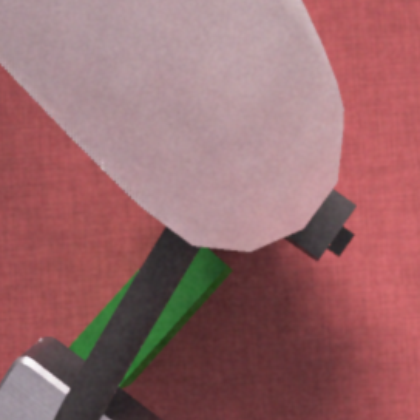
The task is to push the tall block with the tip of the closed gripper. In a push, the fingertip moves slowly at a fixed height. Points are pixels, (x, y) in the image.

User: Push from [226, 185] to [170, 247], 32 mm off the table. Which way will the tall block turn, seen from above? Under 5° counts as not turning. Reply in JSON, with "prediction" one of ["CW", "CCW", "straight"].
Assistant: {"prediction": "CCW"}
